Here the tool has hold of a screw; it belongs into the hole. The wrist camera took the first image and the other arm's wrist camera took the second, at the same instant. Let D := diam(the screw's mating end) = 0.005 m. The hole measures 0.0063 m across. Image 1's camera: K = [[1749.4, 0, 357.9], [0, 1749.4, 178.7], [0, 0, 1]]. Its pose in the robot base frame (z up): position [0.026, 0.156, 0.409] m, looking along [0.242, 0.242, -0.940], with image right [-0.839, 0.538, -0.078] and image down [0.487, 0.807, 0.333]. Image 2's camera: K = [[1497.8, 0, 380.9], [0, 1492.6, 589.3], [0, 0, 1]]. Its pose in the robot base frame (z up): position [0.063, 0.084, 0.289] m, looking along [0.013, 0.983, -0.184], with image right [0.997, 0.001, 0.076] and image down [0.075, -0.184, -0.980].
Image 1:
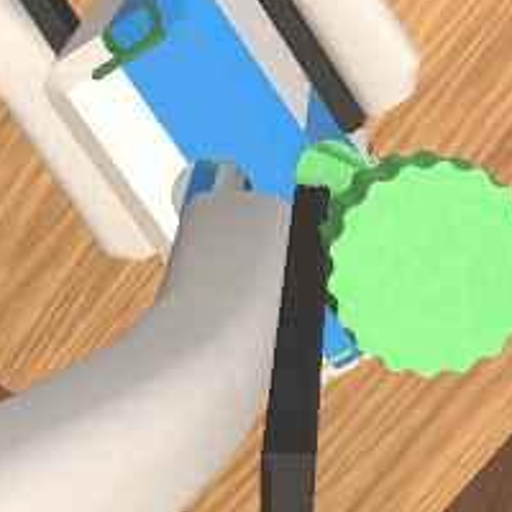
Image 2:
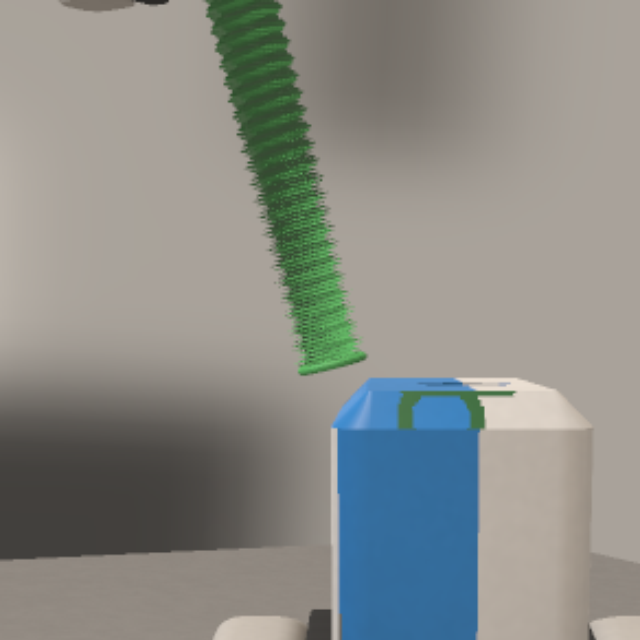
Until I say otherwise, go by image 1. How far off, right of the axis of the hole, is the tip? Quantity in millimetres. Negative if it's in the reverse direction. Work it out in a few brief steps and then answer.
Tip at (326,170), hole at (212,197)
Gap along the axis ≈ 1.0 mm
Pushed straight in, it lands at (326,166)
Its miss has a component of 107.8 px right
Scale that way ≈ 13.17 px/mm
Offset = 107.8 / 13.17 = 8.2 mm
=> 8.2
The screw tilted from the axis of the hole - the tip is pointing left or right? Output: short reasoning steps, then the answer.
Tip at (326,170)
30 mm back along its center line: (407,244)
If it were straight, that would be at (315,326)
The difference has a component of 76.7 px right
At about 17.0 px/mm, that's 76.7 / 17.0 = 4.5 mm
Its tail end leans asin(4.5 / 30) = 9° that way, so its tip points left
=> Left
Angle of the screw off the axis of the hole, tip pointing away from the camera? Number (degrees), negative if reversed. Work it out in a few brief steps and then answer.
Tip at (326,170)
30 mm back along its center line: (407,244)
If it were straight, that would be at (315,326)
The difference has a component of 89.9 px towards the camera
At about 15.91 px/mm, that's 89.9 / 15.91 = 5.7 mm
Its tail end leans asin(5.7 / 30) = 11° that way, so its tip points away from the camera
=> 11
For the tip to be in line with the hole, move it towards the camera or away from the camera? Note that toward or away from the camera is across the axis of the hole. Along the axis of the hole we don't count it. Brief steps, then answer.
Image 1: tip at (326,170), hole at (212,197)
Image 2: tip at (333,367), hole at (464,384)
Let g be the gap along the axis, d the offset away from image 1's camera, and s the offset to the right in image 1
s ≈ 8.2 mm
In image 1 it looks -4.1 mm out along the axis: 0.33 g + 0.94 d - 0.09 s = -4.1
In image 2 it looks 1.1 mm out along the axis: 1.0 g + 0.02 d + 0.02 s = 1.1
Solving: g = 1.0 mm, d = -3.9 mm
=> Away
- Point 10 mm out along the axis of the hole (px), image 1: (200,242)
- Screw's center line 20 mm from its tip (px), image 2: (257,64)
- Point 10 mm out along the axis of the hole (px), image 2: (466,228)
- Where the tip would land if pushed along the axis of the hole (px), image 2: (333,382)
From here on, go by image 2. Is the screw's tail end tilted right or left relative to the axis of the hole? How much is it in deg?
Left, 14°
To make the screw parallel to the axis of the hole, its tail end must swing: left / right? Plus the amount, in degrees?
Right, 14°
